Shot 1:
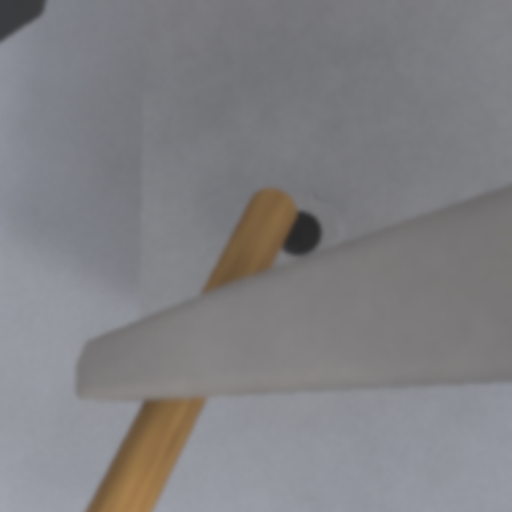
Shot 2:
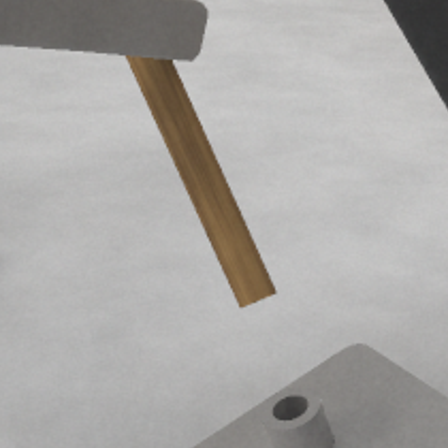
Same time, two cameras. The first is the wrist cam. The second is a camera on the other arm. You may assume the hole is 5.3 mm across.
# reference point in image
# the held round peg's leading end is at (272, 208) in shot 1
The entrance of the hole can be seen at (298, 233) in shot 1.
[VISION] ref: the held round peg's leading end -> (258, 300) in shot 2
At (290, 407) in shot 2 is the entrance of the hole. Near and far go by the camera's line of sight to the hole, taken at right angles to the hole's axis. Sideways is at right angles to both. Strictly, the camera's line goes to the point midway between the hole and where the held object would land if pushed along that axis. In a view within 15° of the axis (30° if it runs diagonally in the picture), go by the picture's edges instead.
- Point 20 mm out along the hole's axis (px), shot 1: (273, 233)
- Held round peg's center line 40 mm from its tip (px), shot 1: (142, 464)
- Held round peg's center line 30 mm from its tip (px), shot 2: (159, 80)
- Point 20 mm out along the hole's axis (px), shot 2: (249, 297)
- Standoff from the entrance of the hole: 20.6 mm
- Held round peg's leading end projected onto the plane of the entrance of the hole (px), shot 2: (300, 415)
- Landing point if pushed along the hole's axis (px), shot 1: (298, 211)

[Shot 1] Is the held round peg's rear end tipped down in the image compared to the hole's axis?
Yes

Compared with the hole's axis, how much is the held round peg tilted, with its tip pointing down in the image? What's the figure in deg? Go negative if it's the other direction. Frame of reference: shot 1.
-33.8

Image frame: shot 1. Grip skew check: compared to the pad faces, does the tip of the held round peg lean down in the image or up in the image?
Up

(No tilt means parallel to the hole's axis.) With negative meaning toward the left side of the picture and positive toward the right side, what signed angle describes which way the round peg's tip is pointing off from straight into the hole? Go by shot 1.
+7.7°

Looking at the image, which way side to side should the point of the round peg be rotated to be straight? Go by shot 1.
Left

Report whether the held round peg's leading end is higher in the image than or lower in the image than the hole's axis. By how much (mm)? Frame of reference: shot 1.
Higher, 2.5 mm

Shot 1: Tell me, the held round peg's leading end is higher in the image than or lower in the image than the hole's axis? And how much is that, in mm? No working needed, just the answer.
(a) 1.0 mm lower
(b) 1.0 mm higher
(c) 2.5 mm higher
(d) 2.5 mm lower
c

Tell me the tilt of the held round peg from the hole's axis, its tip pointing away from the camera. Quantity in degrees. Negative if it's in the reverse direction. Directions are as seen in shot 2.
-34.7

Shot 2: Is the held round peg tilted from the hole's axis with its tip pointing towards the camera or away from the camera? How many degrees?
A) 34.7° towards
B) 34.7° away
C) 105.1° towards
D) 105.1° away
A
